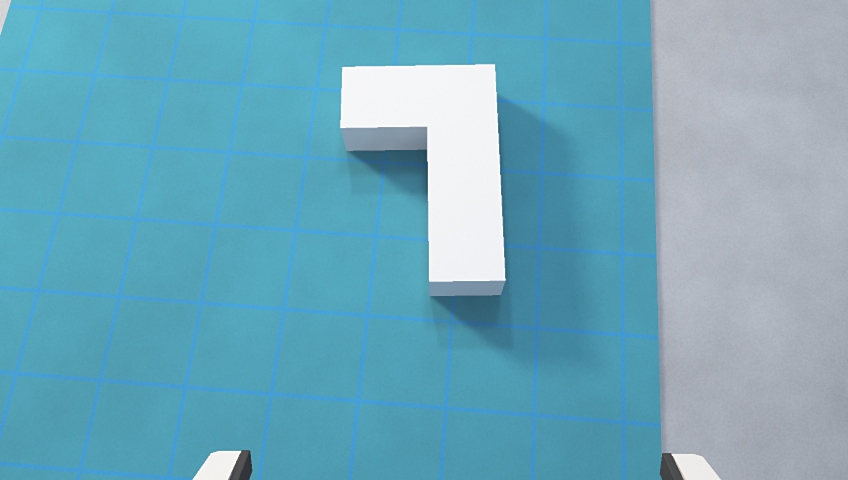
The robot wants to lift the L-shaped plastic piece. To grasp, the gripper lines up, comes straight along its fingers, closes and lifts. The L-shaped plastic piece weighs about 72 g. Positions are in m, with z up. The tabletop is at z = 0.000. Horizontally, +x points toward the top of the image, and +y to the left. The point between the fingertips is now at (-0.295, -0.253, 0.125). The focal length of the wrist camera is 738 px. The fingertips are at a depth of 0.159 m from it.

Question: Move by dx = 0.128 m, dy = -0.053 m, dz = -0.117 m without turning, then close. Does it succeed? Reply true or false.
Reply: false

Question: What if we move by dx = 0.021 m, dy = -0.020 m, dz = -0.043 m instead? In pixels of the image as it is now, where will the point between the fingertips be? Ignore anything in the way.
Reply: (520, 391)

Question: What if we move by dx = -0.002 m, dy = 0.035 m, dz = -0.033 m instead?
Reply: (315, 475)

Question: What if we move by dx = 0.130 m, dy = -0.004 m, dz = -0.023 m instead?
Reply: (459, 18)

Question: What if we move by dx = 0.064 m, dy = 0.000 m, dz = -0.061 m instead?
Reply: (447, 263)

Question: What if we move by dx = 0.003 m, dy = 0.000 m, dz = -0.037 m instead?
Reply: (450, 457)

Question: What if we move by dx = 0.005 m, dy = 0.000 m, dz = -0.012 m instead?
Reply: (454, 440)
